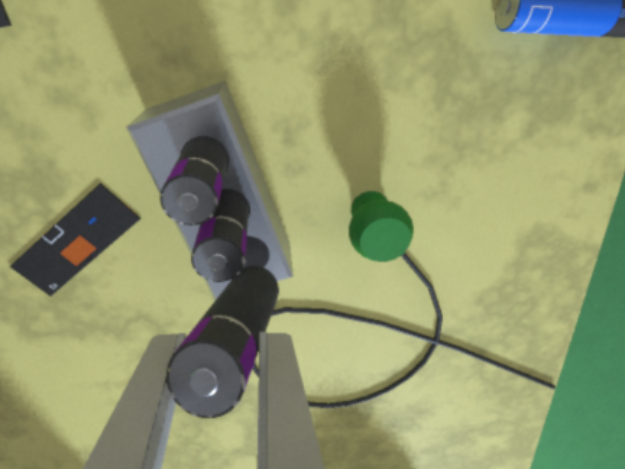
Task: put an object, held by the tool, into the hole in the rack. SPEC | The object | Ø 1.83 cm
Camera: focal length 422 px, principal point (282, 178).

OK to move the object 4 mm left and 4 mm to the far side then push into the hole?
Not yet. Tilt the object's tail end 10° right and 20° to the far side, pivoting on its tip. Then make that move, and slide it straight in.
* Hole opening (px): (247, 255)
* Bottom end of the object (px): (255, 289)
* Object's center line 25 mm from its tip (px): (241, 313)
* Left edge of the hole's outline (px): (225, 254)
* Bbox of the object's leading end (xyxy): [231, 265, 279, 313]
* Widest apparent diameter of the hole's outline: 44 px
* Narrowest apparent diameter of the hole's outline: 37 px
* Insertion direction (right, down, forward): [-0.03, -0.39, 0.92]
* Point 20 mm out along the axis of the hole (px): (245, 283)
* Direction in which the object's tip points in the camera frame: [0.11, -0.05, 0.99]
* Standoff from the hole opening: 28 mm
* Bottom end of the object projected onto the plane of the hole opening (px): (256, 247)
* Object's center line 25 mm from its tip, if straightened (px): (253, 338)
